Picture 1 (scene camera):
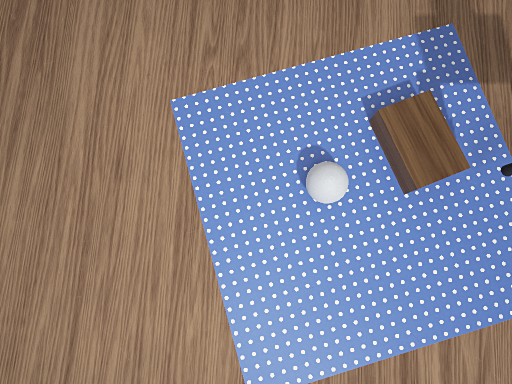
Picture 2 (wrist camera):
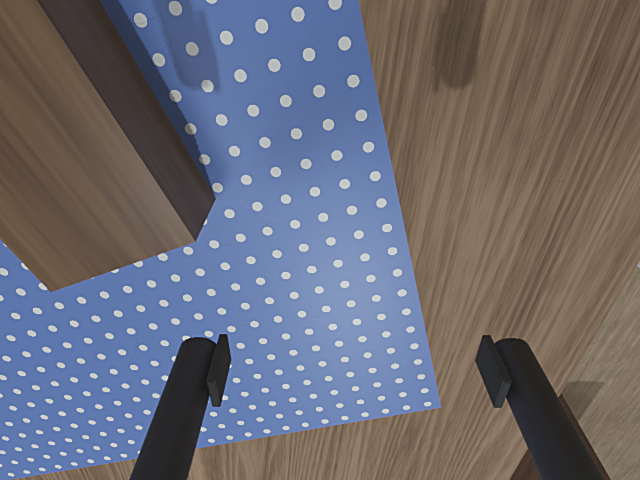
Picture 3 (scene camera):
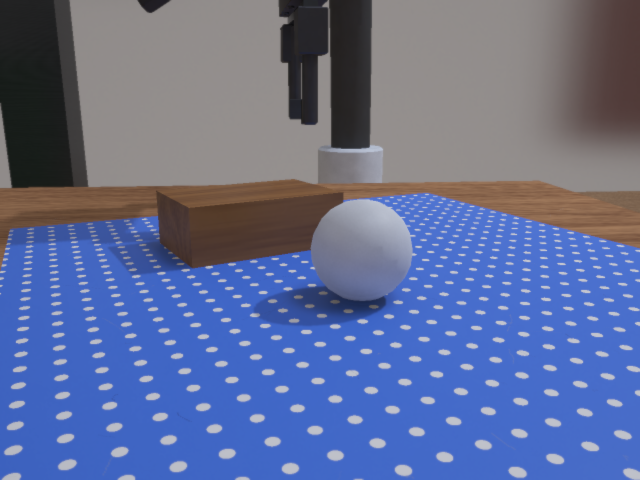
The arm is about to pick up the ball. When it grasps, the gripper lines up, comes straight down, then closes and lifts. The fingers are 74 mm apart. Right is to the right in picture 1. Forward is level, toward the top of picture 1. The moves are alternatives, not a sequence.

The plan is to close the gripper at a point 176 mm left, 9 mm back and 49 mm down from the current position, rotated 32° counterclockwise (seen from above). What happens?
A finger hits the ball on the way in.

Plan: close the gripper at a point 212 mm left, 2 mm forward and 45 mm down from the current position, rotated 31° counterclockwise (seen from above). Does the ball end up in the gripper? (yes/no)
yes

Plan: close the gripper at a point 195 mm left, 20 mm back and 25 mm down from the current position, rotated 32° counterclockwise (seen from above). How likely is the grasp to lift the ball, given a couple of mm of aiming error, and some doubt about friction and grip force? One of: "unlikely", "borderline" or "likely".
unlikely

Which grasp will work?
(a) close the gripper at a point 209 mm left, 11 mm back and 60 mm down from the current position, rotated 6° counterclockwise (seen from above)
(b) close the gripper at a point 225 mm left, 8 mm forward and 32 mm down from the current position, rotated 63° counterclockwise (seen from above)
(a)

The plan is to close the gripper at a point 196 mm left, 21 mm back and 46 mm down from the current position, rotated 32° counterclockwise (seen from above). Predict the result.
It slips out as the fingers close.

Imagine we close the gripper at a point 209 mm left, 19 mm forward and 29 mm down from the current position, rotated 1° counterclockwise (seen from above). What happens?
The fingers miss it, and close on air.

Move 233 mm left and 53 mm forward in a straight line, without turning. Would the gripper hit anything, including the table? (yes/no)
no

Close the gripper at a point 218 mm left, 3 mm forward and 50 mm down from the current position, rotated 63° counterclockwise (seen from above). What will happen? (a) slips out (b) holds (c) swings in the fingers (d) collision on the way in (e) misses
b
